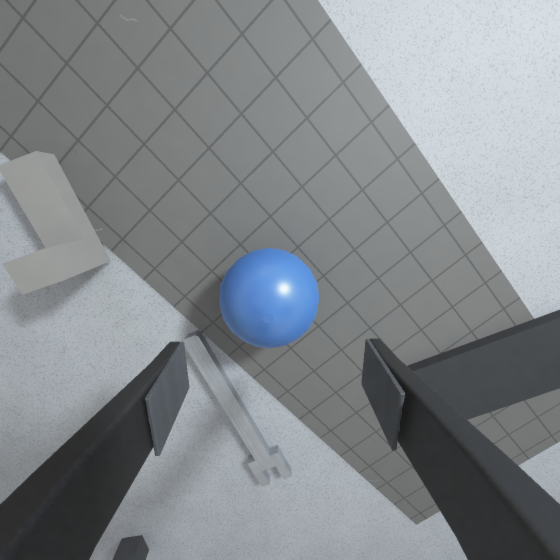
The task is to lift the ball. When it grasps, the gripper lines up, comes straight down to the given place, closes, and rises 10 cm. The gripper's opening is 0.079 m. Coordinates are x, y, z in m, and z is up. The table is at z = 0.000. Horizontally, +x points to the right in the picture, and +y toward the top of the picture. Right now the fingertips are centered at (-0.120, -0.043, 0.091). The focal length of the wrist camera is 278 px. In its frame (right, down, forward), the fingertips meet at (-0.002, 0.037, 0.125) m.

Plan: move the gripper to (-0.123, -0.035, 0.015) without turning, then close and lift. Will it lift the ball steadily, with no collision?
Yes

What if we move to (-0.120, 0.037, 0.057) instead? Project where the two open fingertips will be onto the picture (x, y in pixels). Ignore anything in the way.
(192, 177) and (356, 176)

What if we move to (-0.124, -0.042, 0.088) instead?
(179, 358) and (352, 355)

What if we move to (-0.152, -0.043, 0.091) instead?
(113, 365) and (291, 362)

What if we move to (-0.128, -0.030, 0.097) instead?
(160, 344) and (350, 341)
